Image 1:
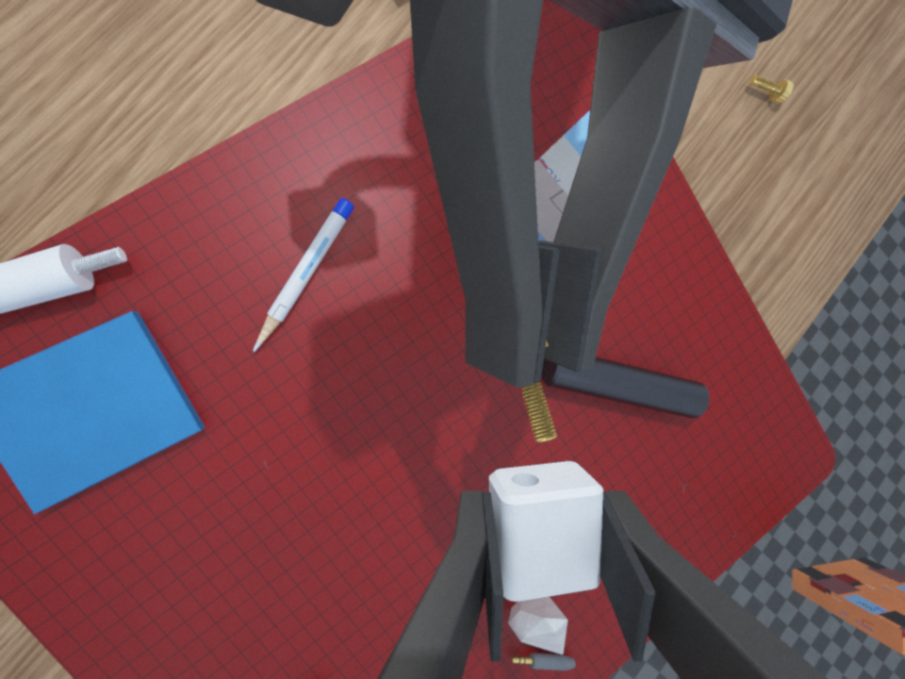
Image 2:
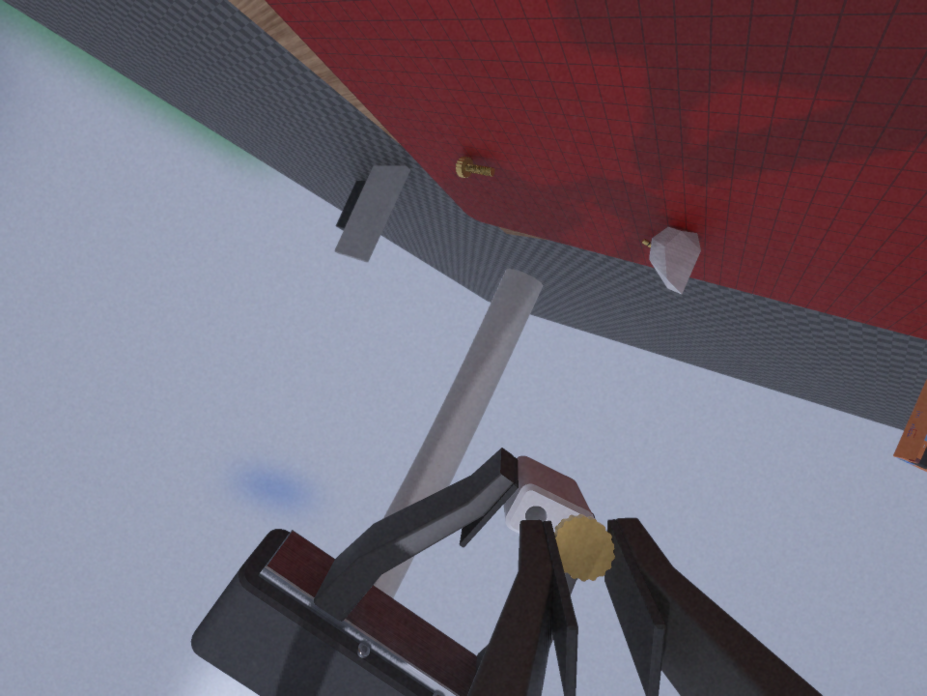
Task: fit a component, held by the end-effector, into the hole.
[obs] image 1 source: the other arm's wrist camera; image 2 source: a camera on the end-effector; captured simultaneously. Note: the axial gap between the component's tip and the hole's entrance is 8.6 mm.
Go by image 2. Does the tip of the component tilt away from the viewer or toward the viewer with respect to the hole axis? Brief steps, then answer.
Tip at [566, 530]
20 mm back along its center line: [578, 542]
If it were straight, that would be at [581, 571]
The difference has a component of 25.7 px toward the viewer
At about 3.72 px/mm, that's 25.7 / 3.72 = 6.9 mm
Its back end leans asin(6.9 / 20) = 20° that way, so its tip points away from the viewer
So: Away
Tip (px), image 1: [546, 438]
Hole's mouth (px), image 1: [525, 479]
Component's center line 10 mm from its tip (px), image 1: [535, 401]
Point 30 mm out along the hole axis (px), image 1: [525, 362]
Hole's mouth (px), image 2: [536, 516]
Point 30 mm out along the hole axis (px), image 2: [550, 574]
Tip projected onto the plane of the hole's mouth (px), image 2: [561, 516]
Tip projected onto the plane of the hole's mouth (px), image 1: [546, 470]
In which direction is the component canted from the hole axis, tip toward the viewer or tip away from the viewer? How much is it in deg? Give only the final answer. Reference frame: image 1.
13 degrees toward
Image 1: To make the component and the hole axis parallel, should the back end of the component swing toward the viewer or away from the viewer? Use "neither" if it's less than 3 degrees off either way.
Toward
